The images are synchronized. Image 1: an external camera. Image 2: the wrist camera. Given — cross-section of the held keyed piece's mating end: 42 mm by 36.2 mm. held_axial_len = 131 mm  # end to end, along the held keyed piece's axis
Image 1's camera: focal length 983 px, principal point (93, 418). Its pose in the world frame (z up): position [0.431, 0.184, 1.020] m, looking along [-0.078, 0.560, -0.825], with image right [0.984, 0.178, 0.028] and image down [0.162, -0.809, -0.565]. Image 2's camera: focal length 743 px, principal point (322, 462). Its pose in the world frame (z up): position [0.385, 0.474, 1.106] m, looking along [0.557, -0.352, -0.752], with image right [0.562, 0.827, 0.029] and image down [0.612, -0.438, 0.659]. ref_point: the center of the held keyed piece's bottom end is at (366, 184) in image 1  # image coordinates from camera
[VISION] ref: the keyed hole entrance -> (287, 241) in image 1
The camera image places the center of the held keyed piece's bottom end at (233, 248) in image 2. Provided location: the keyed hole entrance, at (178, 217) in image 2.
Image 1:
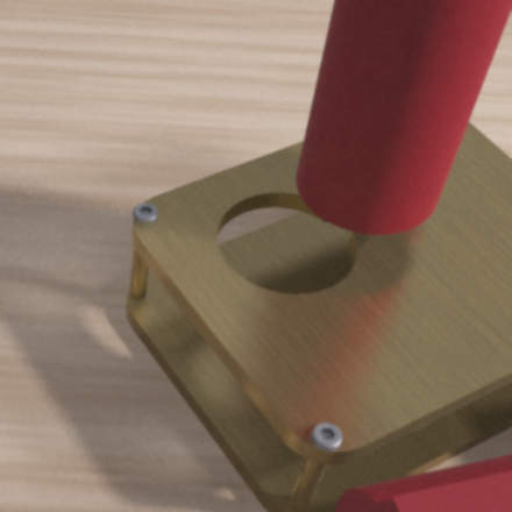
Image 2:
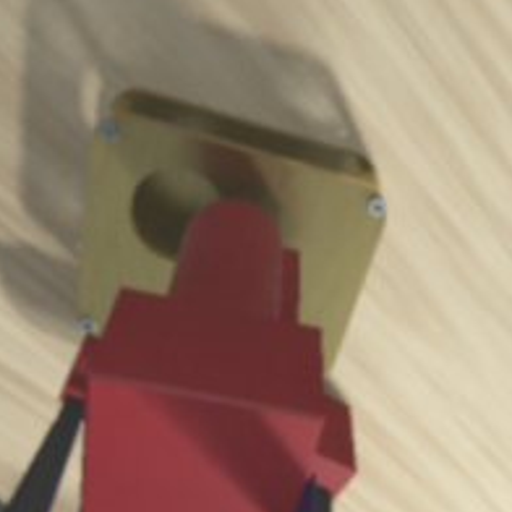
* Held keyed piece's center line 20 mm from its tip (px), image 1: (386, 120)
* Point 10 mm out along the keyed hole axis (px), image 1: (294, 212)
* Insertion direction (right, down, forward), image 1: [-0.03, 0.57, 0.82]
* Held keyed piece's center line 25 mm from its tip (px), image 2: (228, 278)
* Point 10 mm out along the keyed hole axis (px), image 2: (175, 228)
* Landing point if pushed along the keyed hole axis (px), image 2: (235, 235)
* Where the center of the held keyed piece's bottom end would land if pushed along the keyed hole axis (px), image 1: (356, 216)
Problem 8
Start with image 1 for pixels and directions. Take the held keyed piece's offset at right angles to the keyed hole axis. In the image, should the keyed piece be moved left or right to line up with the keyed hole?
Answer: Left
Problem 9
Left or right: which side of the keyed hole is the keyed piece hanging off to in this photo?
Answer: right
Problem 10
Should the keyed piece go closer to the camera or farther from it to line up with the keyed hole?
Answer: Closer
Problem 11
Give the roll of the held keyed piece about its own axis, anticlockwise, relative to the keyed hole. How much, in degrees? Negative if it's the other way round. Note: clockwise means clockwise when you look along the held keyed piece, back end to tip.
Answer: 3
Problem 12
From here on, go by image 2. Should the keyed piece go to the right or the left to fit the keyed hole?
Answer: It should go to the left.
